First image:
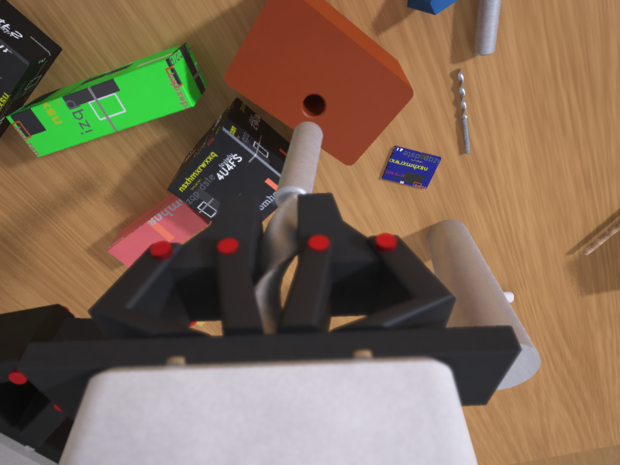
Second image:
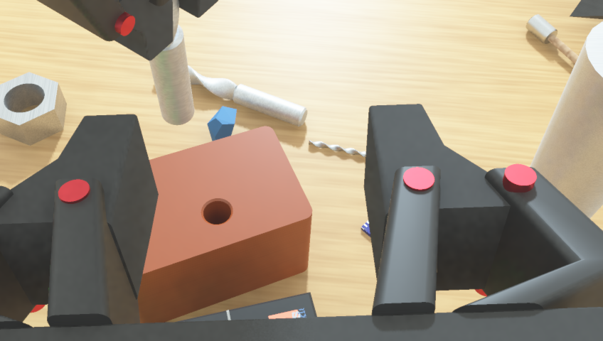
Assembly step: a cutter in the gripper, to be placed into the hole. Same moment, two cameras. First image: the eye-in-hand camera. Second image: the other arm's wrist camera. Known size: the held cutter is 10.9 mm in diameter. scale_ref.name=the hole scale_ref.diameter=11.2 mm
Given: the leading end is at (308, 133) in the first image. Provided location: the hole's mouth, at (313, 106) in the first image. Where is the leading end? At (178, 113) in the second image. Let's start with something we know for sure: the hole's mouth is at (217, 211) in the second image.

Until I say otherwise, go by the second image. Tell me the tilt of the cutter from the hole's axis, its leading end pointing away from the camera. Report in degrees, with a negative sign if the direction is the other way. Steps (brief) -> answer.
If it were straight, the cutter would be seen about 42° from end-on
It's seen about 33° from end-on
Its rear end leans 42 - 33 = 9° closer to the camera, so its leading end points farther from the camera
Final answer: 9
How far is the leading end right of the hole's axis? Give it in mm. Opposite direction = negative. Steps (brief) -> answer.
Leading end at (178, 113), hole at (217, 211)
Gap along the axis ≈ 54.7 mm
Pushed straight in, it lands at (196, 201)
Its miss has a component of 19.0 px left
Scale that way ≈ 2.52 px/mm
Offset = 19.0 / 2.52 = 7.5 mm
Final answer: -7.5
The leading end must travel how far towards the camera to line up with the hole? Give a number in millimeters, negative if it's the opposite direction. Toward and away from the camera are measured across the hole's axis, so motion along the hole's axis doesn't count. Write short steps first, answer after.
The second image: leading end at (178, 113), hole at (217, 211)
The first image: leading end at (308, 133), hole at (313, 106)
Let g be the gap along the axis, d the offset away from the second image's camera, and s the offset to the right in the second image
s ≈ -7.5 mm
In the second image it looks 34.4 mm out along the axis: 0.53 g + 0.85 d + 0.02 s = 34.4
In the first image it looks 9.7 mm out along the axis: 0.34 g - 0.7 d + 0.62 s = 9.7
Solving: g = 55.1 mm, d = 6.3 mm
Final answer: 6.3
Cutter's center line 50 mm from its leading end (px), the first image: (286, 223)
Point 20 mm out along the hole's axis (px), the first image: (312, 122)
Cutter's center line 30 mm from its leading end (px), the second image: (167, 57)
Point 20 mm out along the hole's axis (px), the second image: (212, 183)
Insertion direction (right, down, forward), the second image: [-0.03, 0.59, 0.81]
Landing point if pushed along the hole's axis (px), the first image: (311, 86)
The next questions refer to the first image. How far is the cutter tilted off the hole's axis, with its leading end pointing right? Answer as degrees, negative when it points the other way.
5
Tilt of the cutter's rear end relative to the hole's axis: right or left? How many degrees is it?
Left, 5 degrees
